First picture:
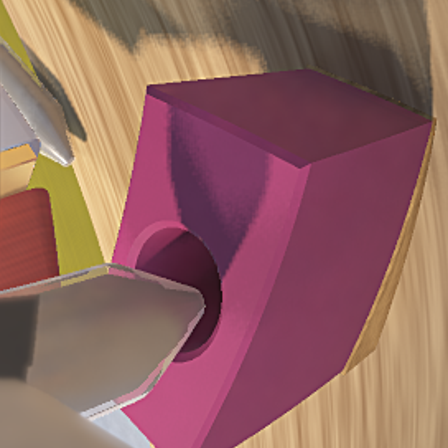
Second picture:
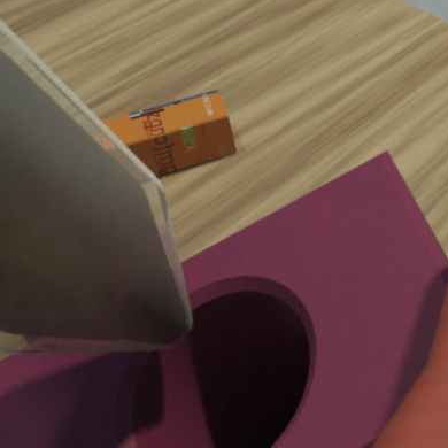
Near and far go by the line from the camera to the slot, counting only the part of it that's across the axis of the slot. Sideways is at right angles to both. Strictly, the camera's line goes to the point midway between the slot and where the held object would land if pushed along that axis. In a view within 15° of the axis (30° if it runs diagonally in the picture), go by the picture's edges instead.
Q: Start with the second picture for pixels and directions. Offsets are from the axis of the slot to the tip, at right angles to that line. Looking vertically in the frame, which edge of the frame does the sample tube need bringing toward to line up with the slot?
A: The bottom edge
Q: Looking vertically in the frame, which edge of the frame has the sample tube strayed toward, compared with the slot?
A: The top edge
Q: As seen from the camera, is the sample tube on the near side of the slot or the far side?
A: far
